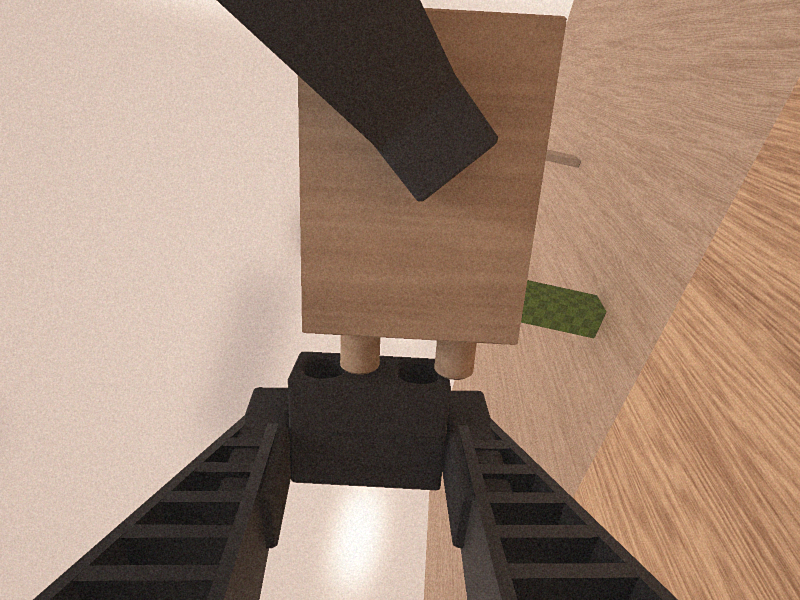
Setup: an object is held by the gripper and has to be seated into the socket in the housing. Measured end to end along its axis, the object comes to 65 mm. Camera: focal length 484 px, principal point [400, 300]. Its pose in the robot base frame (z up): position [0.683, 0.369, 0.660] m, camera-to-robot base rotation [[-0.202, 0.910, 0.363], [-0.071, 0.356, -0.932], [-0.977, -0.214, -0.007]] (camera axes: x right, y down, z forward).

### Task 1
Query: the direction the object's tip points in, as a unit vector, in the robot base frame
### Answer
[0.99, 0.02, -0.15]
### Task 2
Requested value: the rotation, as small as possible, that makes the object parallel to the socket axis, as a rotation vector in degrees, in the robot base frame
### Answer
[0, 0, -1]
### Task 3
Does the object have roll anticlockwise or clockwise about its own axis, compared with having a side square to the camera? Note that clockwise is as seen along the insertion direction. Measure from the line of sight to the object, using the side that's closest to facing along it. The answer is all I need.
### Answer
Anticlockwise
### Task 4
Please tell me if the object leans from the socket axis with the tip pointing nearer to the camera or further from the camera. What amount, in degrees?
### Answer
1° nearer
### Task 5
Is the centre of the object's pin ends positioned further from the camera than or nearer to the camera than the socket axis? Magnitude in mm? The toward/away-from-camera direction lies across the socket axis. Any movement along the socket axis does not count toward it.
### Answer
0 mm
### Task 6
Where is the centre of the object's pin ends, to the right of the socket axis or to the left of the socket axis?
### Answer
Right
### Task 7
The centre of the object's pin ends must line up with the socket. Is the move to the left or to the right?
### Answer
Left
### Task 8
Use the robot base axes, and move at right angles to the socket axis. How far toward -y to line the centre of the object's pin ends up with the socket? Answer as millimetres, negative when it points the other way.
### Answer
-1
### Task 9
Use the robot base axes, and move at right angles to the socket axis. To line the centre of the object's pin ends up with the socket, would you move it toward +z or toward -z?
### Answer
+z
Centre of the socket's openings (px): [371, 368]
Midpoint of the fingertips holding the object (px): [449, 160]
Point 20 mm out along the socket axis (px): [374, 278]
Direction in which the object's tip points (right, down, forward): [-0.05, 0.94, 0.34]
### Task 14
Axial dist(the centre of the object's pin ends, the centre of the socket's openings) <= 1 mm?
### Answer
Yes
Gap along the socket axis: 0 mm
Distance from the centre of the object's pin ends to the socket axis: 7 mm
